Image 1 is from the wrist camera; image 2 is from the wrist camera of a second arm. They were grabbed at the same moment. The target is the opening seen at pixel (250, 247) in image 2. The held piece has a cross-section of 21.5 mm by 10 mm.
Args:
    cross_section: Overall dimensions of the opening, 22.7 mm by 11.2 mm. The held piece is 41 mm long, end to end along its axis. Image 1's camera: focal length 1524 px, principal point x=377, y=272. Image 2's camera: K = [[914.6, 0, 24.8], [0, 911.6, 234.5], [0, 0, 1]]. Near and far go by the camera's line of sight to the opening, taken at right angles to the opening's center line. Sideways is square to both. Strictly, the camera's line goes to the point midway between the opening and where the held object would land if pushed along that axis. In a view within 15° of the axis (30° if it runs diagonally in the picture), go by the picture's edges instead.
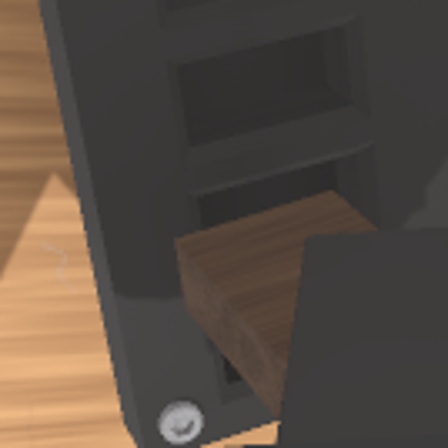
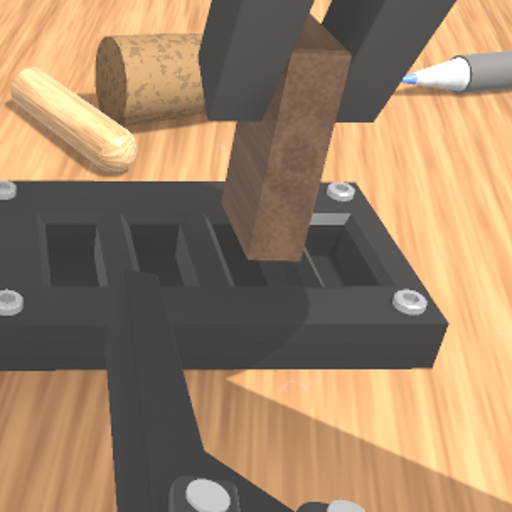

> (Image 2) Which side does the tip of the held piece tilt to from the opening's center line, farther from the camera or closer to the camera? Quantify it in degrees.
3° closer
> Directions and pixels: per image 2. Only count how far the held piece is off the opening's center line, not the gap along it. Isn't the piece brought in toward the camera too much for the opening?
Yes
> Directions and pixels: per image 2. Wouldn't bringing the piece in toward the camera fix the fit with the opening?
No
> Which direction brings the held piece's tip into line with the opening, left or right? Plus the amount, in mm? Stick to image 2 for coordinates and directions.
0.9 mm left
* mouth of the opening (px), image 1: x=288, y=217
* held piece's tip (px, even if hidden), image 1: x=257, y=246
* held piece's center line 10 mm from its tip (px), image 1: x=291, y=281
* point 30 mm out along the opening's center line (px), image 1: x=384, y=318
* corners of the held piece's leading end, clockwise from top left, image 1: x=177, y=240, x=327, y=193, x=332, y=253, x=187, y=301
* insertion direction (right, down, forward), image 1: [-0.42, -0.42, 0.80]
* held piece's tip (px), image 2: x=258, y=232
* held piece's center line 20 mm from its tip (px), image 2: x=278, y=139
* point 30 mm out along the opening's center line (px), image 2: x=277, y=117
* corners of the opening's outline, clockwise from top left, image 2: x=212, y=217, x=263, y=217, x=293, y=280, x=236, y=280
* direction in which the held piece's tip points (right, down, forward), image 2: [-0.05, 0.86, 0.51]
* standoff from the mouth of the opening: 8.6 mm
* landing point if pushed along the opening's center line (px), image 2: x=251, y=268
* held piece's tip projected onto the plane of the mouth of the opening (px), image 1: x=234, y=219
